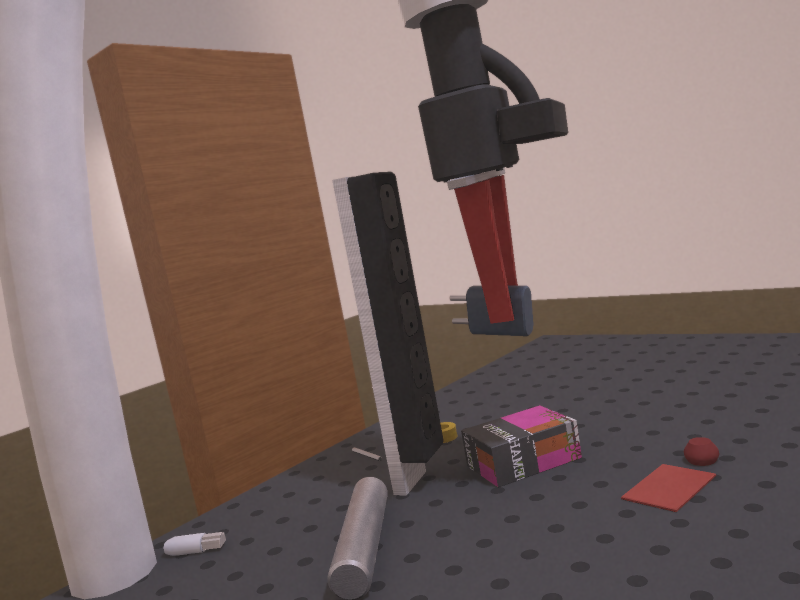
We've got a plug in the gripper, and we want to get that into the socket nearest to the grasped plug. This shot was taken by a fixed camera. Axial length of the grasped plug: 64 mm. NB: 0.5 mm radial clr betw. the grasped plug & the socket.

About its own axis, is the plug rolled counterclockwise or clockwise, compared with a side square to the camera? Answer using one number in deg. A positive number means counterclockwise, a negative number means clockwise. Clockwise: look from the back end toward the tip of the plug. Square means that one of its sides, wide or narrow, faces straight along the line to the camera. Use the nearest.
16

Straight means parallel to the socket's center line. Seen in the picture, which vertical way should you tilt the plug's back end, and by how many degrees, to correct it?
Up, 7°

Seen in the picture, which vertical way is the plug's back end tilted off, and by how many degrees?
Down, 7°

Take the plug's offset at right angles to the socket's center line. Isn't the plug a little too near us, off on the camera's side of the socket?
No

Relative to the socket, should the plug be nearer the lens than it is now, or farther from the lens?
Nearer

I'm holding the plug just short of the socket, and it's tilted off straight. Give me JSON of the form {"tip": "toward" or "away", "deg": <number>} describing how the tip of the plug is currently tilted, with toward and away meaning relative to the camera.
{"tip": "away", "deg": 6}

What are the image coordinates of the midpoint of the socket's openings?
[409, 313]

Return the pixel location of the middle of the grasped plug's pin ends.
[451, 309]

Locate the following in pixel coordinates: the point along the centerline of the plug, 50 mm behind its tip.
[511, 310]

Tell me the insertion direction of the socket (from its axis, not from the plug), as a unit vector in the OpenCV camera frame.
[-0.91, 0.10, 0.41]

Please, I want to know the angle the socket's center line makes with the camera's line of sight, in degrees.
66 degrees

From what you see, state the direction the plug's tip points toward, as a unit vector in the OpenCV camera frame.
[-0.87, -0.02, 0.50]

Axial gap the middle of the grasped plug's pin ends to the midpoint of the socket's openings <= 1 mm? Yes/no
No

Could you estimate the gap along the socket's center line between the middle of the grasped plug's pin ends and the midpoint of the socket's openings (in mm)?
35 mm

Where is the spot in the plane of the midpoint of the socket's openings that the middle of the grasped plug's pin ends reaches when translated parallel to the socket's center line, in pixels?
[411, 314]

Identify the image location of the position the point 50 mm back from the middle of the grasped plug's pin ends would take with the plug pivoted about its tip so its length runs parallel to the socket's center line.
[512, 302]
